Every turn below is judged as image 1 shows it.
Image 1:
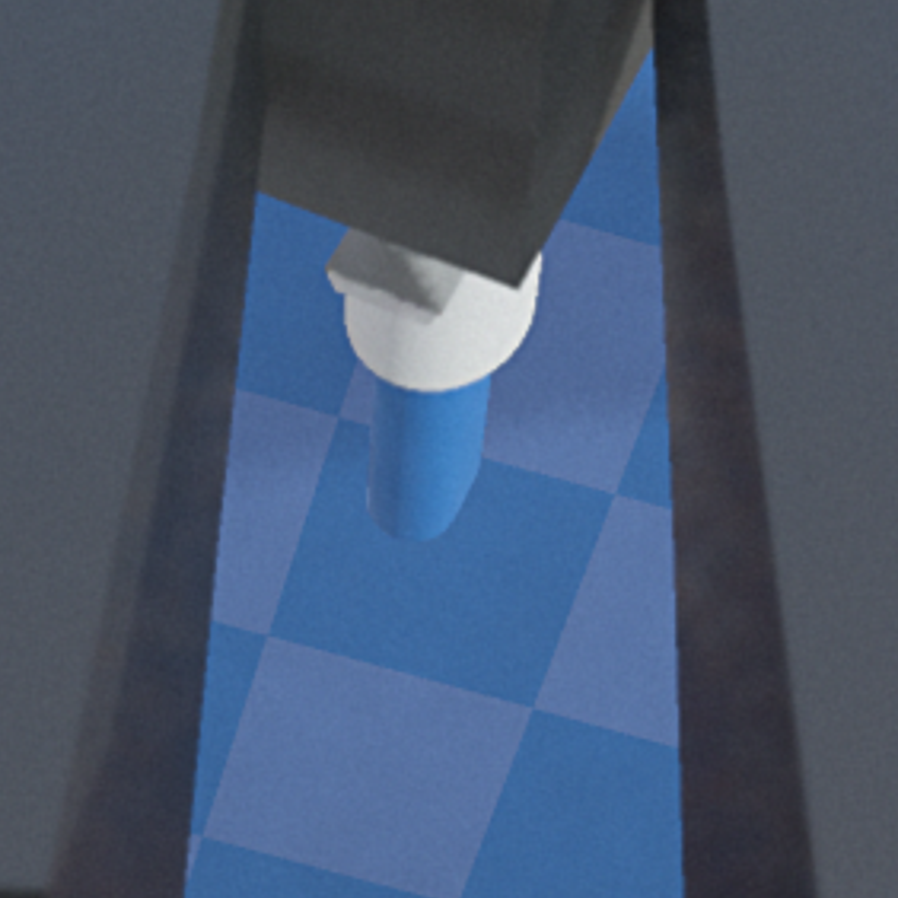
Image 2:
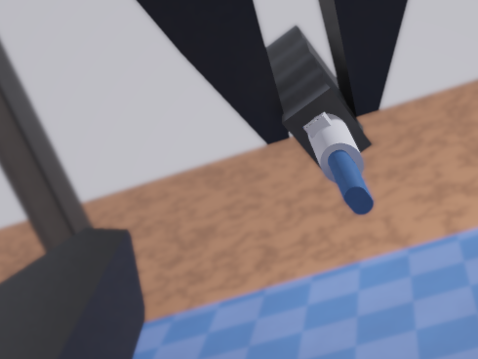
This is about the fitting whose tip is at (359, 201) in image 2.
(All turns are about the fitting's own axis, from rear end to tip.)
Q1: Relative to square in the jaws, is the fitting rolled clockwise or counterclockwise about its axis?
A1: clockwise
